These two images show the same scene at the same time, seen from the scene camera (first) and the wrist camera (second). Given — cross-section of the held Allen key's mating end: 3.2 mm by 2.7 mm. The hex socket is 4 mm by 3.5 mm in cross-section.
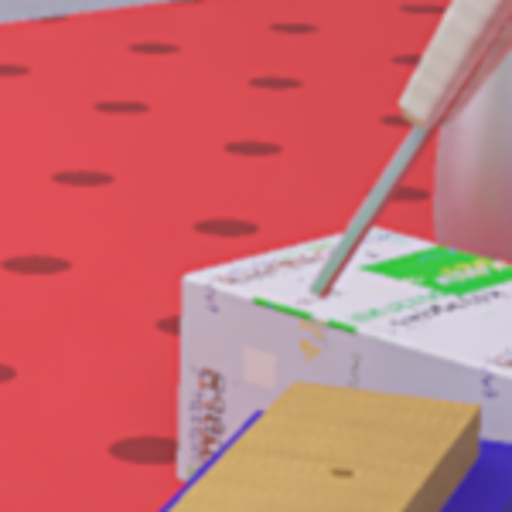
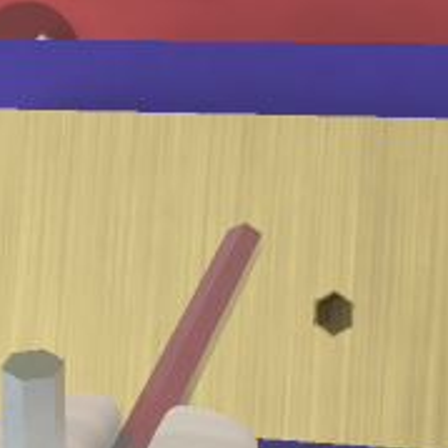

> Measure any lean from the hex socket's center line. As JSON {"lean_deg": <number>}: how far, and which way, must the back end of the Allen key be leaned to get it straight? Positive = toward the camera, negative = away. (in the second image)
{"lean_deg": -11}
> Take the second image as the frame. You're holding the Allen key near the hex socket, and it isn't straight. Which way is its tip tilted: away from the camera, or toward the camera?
away
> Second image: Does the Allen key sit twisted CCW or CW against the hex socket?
It sits twisted 7° CW.
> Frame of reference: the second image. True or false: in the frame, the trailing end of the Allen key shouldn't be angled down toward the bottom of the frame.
True
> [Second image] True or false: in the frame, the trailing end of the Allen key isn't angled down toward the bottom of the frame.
False
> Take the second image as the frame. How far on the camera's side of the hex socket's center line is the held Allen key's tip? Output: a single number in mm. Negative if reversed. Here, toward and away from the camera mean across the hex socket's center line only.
+0.9
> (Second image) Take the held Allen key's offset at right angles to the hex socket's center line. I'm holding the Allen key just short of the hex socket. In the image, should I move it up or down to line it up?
down
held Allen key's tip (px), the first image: (316,294)
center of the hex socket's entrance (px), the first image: (343,471)
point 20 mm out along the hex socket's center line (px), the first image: (348,343)
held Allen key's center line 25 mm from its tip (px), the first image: (408,153)
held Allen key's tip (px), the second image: (245,239)
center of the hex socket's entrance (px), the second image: (333,314)
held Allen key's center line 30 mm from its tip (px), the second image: (142,442)
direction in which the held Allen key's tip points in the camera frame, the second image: [0.11, -0.41, 0.90]
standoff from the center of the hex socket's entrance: 26.6 mm
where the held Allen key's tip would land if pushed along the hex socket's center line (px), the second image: (348,255)
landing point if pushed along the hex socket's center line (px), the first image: (309,464)
